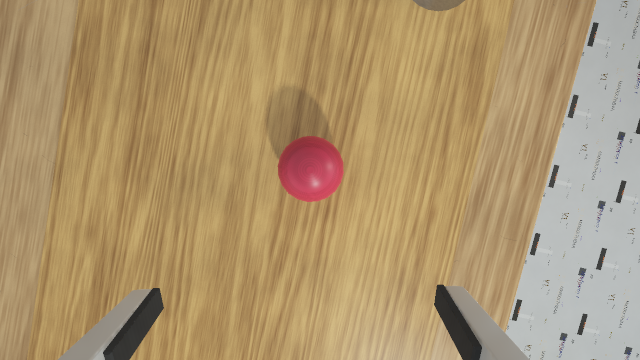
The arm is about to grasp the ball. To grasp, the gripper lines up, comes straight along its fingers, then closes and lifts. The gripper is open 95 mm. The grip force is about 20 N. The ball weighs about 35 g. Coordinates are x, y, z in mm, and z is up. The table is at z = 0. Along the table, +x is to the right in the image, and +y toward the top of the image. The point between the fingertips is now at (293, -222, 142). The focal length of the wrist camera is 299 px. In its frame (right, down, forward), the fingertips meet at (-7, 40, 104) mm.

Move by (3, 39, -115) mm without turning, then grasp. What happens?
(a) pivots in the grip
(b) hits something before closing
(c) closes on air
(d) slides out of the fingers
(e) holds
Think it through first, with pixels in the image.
Open fingertips: (247, 171) and (378, 170)
Their height above the table: 28 mm
Way in: clear.
The fingers overlap it by 20 mm from their tips.
Width at the pads: 46 mm
Once gripped, the pads press on it about 10° from head-on.
Weight: about 35 g
Center of mass: (310, 169)
The pads can hold that.
Answer: e
